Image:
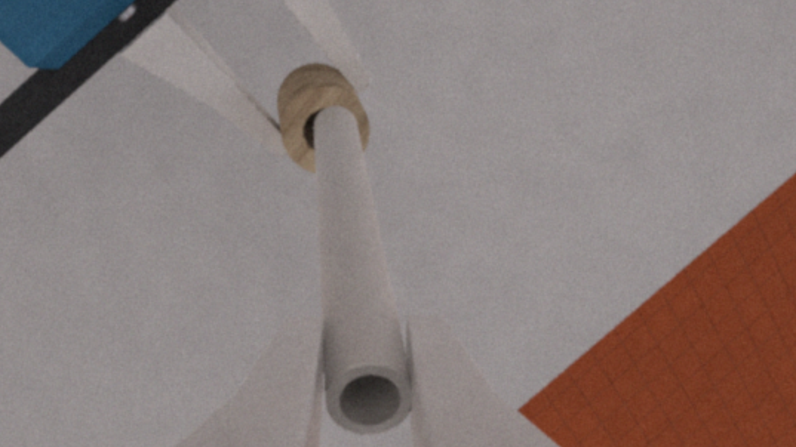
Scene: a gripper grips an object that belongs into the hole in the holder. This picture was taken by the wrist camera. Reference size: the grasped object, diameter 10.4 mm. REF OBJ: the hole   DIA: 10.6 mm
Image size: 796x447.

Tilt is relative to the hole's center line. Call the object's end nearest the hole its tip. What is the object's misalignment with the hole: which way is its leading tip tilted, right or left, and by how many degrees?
Right, 4 degrees
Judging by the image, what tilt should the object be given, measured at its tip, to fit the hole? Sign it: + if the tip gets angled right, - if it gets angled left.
-4°
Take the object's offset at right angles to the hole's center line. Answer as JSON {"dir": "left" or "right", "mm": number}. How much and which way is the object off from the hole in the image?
{"dir": "right", "mm": 2.5}
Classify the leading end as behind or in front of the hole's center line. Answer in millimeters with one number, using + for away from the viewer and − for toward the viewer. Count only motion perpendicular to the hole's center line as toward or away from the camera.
-0.4
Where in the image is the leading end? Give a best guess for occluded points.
(335, 127)
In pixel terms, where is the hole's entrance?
(325, 131)
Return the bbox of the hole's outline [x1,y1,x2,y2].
[303, 109, 347, 153]
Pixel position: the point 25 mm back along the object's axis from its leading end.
(339, 160)
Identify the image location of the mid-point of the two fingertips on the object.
(365, 335)
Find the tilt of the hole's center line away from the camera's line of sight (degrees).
16
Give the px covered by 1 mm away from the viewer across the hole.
4.1
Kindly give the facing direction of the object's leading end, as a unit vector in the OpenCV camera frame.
[-0.09, -0.47, 0.88]
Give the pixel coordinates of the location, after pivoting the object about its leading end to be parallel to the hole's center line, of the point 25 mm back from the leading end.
(347, 158)
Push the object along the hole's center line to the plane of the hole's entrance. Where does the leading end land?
(335, 126)
